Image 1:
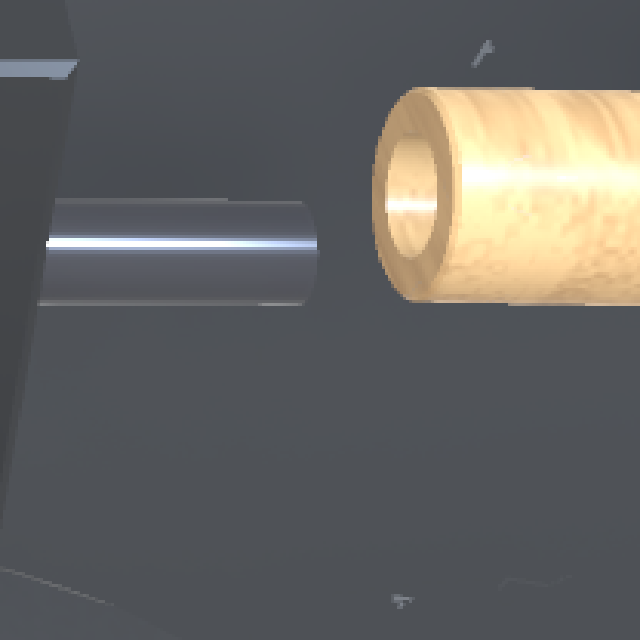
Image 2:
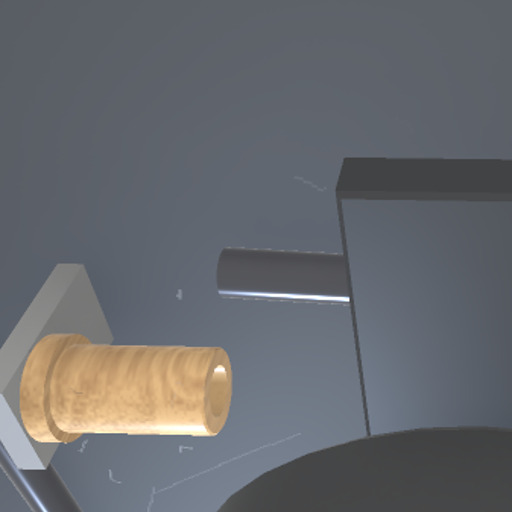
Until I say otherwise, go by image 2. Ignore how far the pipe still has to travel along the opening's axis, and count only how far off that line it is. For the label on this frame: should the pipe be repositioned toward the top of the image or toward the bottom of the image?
Bottom
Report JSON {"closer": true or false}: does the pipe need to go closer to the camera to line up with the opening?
{"closer": false}
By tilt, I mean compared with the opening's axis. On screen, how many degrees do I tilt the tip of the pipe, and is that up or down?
2°, down
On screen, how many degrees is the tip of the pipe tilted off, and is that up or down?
2°, up
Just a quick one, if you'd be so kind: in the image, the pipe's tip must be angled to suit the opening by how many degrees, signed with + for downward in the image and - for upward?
+2°
